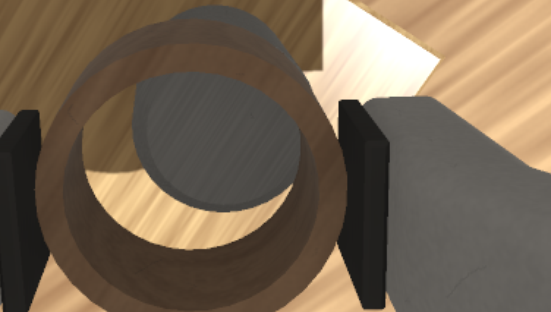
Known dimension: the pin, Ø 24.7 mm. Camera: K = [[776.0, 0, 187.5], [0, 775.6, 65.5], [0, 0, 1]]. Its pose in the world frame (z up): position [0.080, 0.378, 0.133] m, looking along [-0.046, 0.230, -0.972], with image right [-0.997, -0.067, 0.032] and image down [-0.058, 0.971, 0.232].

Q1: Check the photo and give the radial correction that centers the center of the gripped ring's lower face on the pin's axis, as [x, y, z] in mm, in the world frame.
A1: [-4.5, -2.6, 0.0]

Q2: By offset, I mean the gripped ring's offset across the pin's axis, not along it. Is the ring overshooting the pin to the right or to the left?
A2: left

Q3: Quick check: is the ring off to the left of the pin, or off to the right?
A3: It's off to the left.

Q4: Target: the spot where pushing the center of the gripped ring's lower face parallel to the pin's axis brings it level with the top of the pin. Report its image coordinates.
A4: [190, 147]

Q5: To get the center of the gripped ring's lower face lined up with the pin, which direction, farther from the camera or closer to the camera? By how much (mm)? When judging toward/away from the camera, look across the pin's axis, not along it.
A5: 1.4 mm closer

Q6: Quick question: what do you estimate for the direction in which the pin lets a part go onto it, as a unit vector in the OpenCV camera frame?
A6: [-0.03, -0.23, 0.97]

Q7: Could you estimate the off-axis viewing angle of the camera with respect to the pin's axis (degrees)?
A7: 19

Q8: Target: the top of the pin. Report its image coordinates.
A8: [226, 130]

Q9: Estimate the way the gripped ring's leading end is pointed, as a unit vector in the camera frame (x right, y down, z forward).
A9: [0.01, -0.24, 0.97]

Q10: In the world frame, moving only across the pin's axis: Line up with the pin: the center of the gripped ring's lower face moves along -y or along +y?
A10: -y

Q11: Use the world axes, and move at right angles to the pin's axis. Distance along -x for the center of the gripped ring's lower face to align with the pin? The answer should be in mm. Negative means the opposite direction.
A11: 4.5

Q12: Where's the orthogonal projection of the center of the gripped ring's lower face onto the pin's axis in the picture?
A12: [227, 132]

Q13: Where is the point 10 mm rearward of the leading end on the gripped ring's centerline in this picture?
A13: [191, 178]

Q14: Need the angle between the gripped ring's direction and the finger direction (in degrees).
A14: 0

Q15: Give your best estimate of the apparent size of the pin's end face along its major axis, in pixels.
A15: 159

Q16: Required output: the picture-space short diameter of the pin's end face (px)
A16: 150

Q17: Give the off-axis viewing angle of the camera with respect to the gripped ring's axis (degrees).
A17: 20

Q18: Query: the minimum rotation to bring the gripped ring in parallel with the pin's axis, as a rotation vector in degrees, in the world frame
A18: [0, -2, 0]

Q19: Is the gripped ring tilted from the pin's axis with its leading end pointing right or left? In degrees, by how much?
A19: 2 deg right

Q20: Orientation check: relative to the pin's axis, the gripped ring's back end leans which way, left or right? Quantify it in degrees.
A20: 2 deg left

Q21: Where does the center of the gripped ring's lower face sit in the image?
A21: [191, 149]

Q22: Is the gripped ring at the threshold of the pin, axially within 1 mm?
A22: yes

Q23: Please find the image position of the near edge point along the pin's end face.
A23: [213, 53]

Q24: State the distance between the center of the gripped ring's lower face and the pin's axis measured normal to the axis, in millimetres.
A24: 5.2
